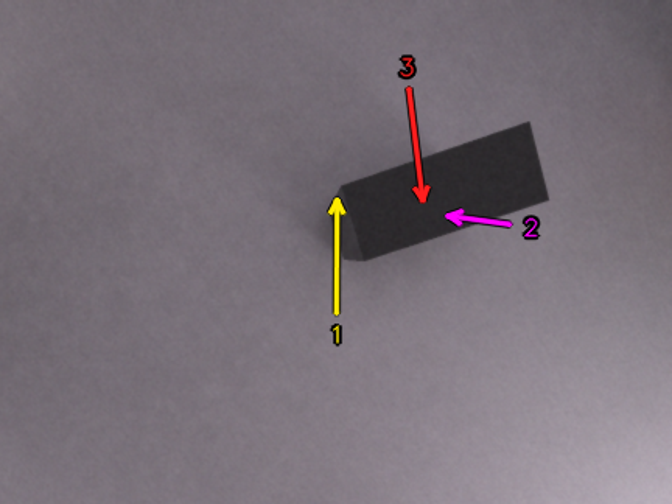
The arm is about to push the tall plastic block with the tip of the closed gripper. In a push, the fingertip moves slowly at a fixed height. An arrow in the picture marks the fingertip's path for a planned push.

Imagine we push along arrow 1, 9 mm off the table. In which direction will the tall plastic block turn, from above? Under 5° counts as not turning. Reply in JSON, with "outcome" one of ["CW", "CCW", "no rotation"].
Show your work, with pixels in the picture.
The push goes from [336, 313] to [337, 200].
In the picture, it goes mostly up.
The center of mass is at [416, 205]. Projected to the push's height, it's at [399, 212].
The push's line passes left of the center of mass.
Pushing up, left of the center of mass, turns it clockwise.
Answer: {"outcome": "CW"}
